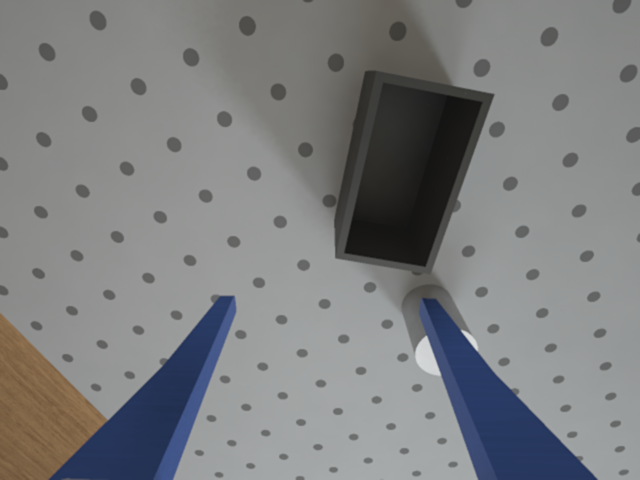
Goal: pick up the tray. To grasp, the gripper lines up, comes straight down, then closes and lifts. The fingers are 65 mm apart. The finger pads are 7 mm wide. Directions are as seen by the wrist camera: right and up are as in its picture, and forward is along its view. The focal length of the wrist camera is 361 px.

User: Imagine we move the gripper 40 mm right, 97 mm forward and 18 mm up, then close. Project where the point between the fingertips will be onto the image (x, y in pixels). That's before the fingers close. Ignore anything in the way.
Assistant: [388, 247]

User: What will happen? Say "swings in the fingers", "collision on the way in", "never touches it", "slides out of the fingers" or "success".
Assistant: slides out of the fingers

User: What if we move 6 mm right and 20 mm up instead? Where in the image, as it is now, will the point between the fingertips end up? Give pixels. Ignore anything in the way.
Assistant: [344, 245]

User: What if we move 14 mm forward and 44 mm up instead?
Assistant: [326, 184]

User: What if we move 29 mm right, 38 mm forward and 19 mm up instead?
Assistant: [388, 247]

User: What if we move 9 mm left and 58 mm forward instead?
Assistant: [308, 284]

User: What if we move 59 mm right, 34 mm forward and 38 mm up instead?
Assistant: [457, 205]

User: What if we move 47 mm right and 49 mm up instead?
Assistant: [459, 166]

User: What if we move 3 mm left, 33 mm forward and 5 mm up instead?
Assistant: [318, 278]

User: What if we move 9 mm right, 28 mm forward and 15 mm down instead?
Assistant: [345, 326]
